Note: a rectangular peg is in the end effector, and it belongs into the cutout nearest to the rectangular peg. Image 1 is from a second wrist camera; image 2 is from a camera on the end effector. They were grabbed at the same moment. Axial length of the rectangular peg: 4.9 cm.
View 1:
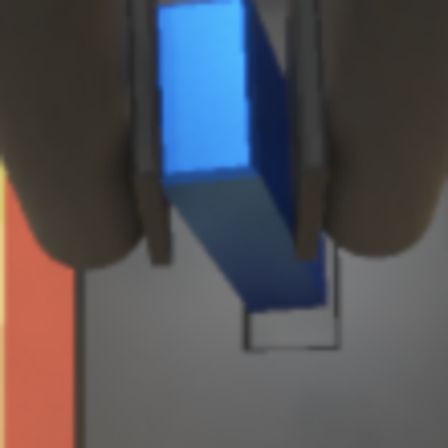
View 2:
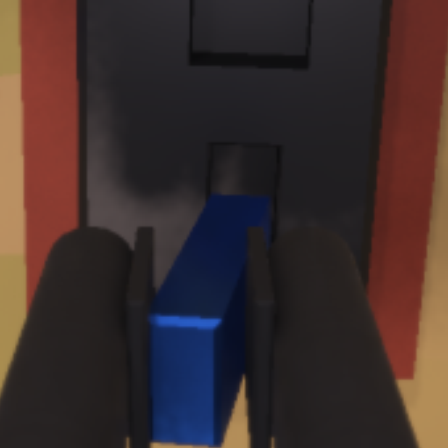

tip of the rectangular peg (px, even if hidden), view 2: (240, 245)
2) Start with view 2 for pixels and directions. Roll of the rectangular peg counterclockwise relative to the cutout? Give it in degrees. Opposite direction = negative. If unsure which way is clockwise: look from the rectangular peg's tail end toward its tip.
+1.7
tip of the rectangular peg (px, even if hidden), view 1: (287, 242)
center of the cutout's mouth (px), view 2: (242, 202)
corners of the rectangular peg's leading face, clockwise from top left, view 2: (217, 197), (265, 200), (263, 292), (217, 290)
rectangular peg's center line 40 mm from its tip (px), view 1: (221, 120)
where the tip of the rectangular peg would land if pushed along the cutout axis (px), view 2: (242, 210)
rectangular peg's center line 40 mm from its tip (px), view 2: (195, 354)
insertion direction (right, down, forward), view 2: [0.04, -0.37, 0.93]
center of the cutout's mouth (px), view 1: (290, 273)
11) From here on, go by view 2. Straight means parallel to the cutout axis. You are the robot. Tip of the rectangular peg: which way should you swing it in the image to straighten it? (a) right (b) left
b
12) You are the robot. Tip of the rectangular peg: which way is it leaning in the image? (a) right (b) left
a
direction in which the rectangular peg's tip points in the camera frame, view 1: [0.17, 0.16, 0.97]
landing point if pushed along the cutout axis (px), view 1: (290, 283)
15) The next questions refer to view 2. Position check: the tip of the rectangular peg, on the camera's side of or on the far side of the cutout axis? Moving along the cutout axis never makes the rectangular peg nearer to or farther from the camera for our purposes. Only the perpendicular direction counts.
far side
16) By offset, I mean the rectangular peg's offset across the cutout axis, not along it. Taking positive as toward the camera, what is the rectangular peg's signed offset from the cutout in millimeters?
-1.4 mm
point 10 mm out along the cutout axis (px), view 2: (242, 221)
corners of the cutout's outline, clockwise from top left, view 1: (244, 201), (333, 199), (336, 345), (246, 347)
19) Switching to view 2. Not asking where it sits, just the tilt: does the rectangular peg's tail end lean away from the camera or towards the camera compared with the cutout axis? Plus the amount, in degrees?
away, 0.6 deg
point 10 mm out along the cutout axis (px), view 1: (288, 249)
